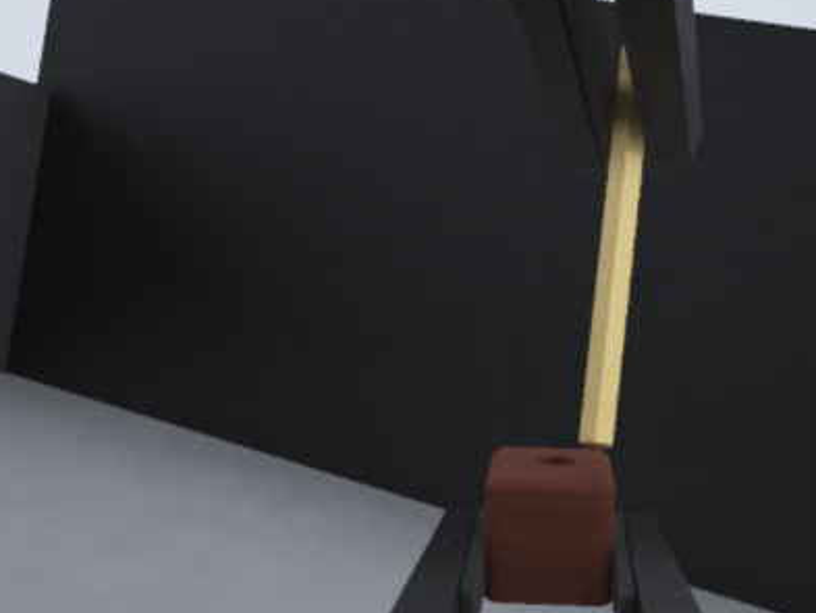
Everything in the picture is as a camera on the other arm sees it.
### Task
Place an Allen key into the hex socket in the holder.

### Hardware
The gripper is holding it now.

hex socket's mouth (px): (556, 460)
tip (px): (595, 445)
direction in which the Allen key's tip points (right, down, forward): [-0.12, 0.99, -0.10]
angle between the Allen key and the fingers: 60°
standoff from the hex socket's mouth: 3 mm
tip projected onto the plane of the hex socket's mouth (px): (594, 467)
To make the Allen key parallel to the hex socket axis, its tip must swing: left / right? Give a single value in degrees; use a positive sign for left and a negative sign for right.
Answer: -5
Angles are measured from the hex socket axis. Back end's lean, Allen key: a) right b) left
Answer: a
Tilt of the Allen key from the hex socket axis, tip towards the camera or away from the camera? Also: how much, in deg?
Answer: towards, 17°
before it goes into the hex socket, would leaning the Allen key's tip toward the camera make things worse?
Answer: yes
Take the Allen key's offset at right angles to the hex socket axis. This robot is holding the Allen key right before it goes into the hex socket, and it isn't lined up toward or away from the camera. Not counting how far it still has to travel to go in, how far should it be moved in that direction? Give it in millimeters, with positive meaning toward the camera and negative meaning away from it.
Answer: -3 mm
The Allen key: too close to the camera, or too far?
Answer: Too close
